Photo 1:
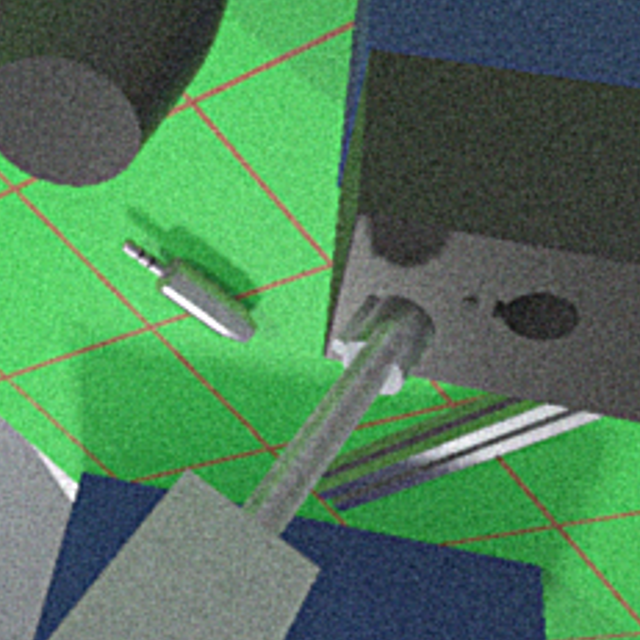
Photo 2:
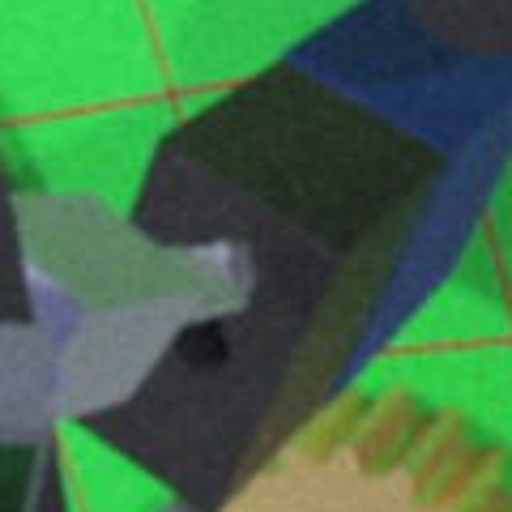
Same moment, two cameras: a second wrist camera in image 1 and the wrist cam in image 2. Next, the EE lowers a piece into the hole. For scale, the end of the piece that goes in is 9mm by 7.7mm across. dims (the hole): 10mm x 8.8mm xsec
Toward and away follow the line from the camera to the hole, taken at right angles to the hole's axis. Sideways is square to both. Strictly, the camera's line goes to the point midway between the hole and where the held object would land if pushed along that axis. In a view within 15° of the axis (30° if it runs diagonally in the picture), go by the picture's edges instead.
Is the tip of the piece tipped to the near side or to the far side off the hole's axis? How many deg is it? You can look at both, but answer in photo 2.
Far side, 23 degrees
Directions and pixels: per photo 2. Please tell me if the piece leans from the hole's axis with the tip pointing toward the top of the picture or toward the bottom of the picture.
Down
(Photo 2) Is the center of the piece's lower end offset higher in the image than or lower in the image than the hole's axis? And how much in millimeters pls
Higher, 5.0 mm
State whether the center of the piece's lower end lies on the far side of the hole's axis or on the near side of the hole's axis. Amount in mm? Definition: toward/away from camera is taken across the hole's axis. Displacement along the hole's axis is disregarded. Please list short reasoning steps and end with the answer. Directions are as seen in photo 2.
Photo 2: tip at [225, 274], hole at [200, 345]
Photo 1: tip at [406, 320], hole at [540, 317]
Let g be the gap along the axis, d the offset away from photo 2's camera, and s the offset downward in photo 2
s ≈ -5.0 mm
In photo 2 it looks -8.1 mm out along the axis: 0.66 g + 0.75 d + 0.01 s = -8.1
In photo 1 it looks -15.2 mm across the axis (right is positive): 0.78 d + 0.63 s = -15.2
Solving: g = 5.4 mm, d = -15.4 mm
=> Near side, 15.4 mm
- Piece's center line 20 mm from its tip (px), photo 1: [326, 430]
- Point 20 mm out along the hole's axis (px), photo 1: [554, 456]
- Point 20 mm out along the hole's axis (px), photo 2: [119, 413]
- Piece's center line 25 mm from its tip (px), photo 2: [155, 287]
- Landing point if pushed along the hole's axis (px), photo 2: [245, 257]
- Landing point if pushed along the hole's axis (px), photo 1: [407, 287]
